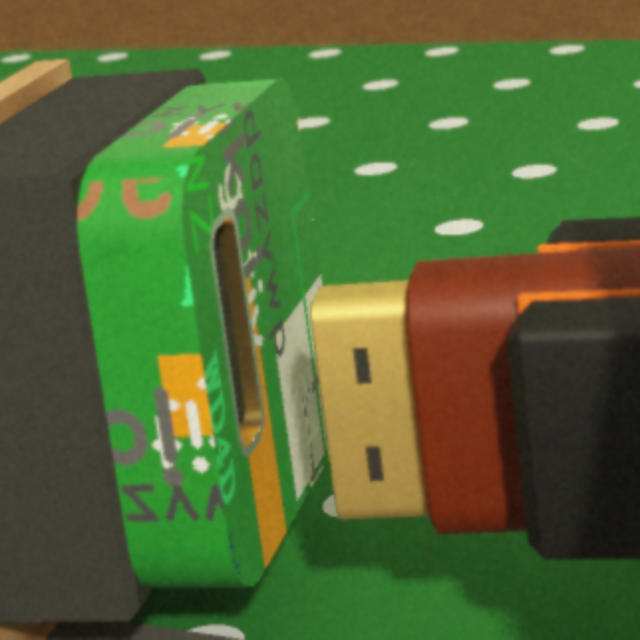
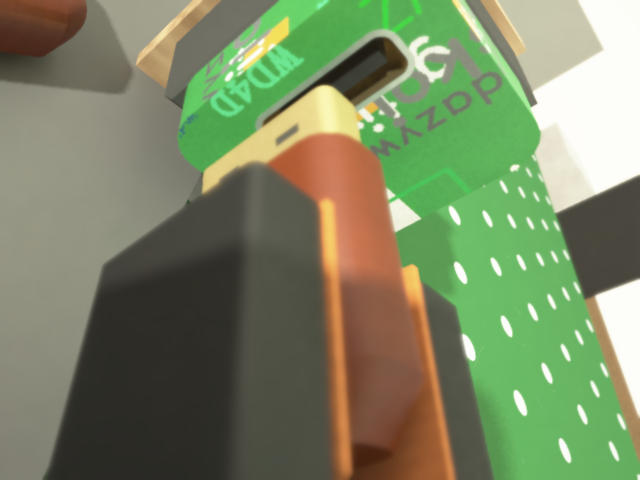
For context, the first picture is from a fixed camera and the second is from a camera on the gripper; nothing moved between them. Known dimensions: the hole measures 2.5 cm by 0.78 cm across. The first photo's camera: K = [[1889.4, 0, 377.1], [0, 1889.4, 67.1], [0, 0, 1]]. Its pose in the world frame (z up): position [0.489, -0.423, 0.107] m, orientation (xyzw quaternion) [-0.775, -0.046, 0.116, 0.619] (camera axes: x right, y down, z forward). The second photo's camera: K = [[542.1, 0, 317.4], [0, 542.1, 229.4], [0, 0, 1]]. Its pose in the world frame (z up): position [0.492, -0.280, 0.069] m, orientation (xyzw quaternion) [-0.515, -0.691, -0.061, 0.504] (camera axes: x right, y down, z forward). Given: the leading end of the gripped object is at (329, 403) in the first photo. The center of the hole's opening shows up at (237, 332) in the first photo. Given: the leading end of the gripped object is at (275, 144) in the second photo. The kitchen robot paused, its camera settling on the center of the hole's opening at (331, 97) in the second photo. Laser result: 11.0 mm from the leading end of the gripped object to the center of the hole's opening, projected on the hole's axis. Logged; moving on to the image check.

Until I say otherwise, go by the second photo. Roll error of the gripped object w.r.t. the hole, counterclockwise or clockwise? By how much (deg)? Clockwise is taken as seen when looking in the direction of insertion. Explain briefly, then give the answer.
Across its tip, its midline runs from (217, 185) to (344, 96)
Matched to the hole, that would run from (216, 185) to (344, 96)
So it's rolled about 0°
=> 0 degrees

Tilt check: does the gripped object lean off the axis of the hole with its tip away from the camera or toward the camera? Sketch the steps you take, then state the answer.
If it were straight, the gripped object would be seen about 42° from end-on
It's seen about 45° from end-on
Its tail end leans 45 - 42 = 3° away from the camera, so its tip points toward the camera
=> toward

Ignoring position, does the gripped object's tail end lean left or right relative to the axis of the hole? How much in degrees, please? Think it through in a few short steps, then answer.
Tip at (275, 144)
10 mm back along its center line: (278, 199)
If it were straight, that would be at (274, 197)
The difference has a component of 3.1 px right
At about 7.77 px/mm, that's 3.1 / 7.77 = 0.4 mm
Its tail end leans asin(0.4 / 10) = 2° that way, so its tip points left
=> right, 2 degrees
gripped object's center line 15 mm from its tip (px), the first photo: (470, 395)
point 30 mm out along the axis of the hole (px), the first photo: (509, 321)
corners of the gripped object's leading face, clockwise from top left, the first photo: (320, 280), (349, 494), (337, 526), (308, 305)
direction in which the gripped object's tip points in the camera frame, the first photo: [-0.98, 0.08, 0.17]
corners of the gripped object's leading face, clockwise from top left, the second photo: (197, 174), (325, 79), (361, 111), (235, 196)
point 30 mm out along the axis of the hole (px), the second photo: (344, 253)
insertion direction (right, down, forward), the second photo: [-0.04, -0.77, 0.63]
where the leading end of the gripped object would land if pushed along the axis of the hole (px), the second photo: (276, 96)
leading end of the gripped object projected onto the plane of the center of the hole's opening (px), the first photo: (230, 406)

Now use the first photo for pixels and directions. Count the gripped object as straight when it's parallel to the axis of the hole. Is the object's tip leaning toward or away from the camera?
It's leaning toward the camera.

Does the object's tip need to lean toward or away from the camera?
It needs to lean away from the camera.
